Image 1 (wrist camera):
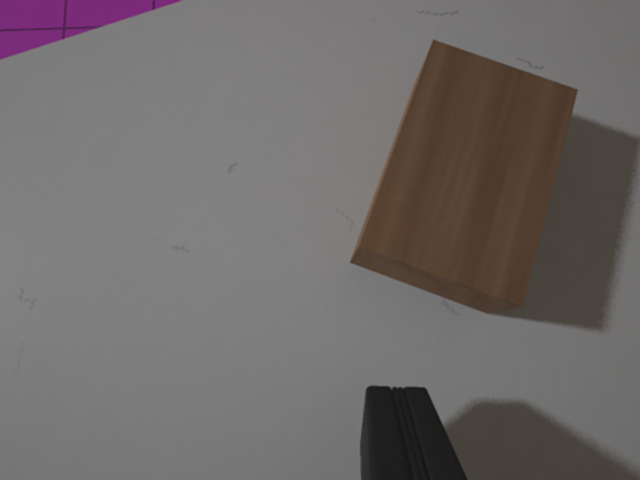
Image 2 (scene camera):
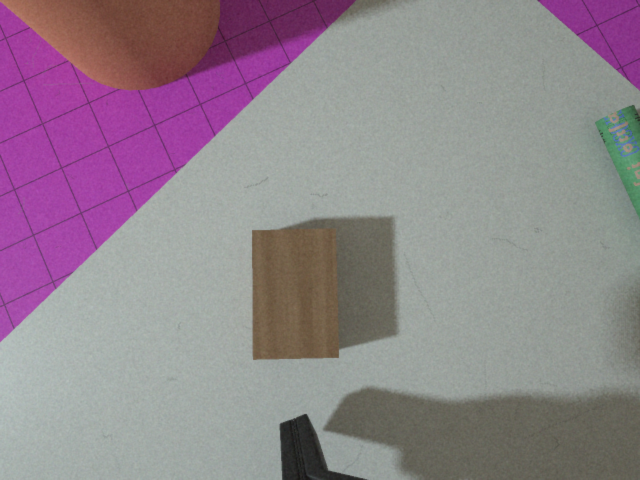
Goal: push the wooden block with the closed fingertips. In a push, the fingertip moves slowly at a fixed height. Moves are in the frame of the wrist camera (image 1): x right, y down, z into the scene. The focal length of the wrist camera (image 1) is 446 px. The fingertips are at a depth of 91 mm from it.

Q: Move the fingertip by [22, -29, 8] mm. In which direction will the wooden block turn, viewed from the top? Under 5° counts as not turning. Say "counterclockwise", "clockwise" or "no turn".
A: counterclockwise

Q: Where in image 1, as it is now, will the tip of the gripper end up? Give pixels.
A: [484, 272]

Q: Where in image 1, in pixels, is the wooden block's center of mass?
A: [460, 178]

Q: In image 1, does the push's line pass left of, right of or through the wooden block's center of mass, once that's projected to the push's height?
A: Right of it
